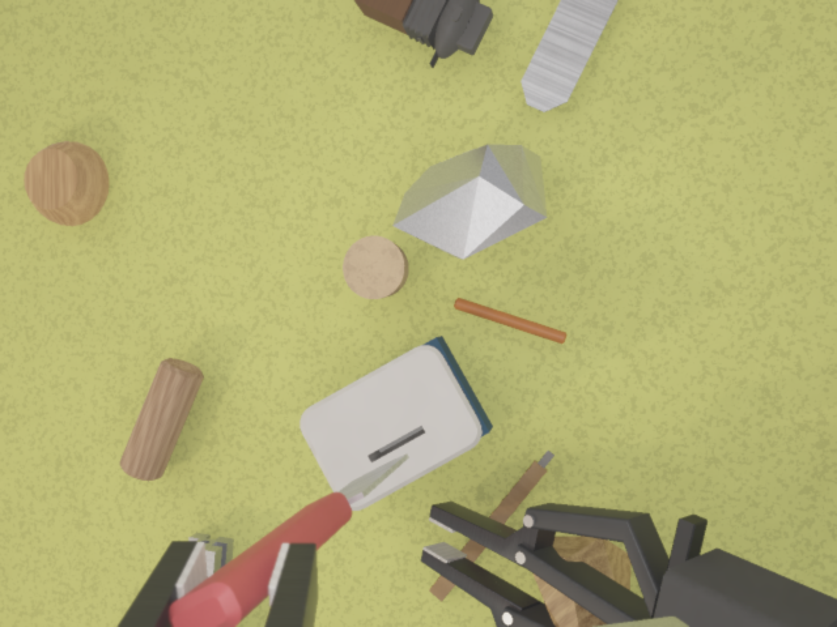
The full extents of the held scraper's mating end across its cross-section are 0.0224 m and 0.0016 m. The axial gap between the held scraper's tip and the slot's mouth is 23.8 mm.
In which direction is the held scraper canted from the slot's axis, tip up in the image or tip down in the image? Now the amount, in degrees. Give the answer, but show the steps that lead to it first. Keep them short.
Tip at (386, 464)
50 mm back along its center line: (340, 502)
If it were straight, that would be at (370, 486)
The difference has a component of 16.1 px down in the image
At about 3.53 px/mm, that's 16.1 / 3.53 = 4.6 mm
Its rear end leans asin(4.6 / 50) = 5° that way, so its tip points up in the image
Answer: up, 5 degrees

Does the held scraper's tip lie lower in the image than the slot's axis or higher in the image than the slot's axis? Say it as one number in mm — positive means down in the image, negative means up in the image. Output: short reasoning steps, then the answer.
Tip at (386, 464), slot at (396, 444)
Gap along the axis ≈ 23.8 mm
Pushed straight in, it lands at (391, 456)
Its miss has a component of 12.5 px down in the image
Scale that way ≈ 2.62 px/mm
Offset = 12.5 / 2.62 = 4.8 mm
Answer: 4.8

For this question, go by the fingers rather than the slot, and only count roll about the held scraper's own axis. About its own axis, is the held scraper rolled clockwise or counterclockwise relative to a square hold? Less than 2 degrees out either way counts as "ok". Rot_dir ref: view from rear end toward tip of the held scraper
counterclockwise

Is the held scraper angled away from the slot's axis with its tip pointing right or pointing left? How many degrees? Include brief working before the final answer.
Tip at (386, 464)
50 mm back along its center line: (340, 502)
If it were straight, that would be at (370, 486)
The difference has a component of 30.3 px left
At about 3.46 px/mm, that's 30.3 / 3.46 = 8.8 mm
Its rear end leans asin(8.8 / 50) = 10° that way, so its tip points right
Answer: right, 10 degrees
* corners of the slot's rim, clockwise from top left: (367, 455), (421, 425), (425, 432), (371, 463)
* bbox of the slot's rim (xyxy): [367, 425, 425, 463]
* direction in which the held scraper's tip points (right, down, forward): [0.22, -0.02, 0.98]
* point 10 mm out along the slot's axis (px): (394, 446)
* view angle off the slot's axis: 7 degrees
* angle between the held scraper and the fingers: 20 degrees
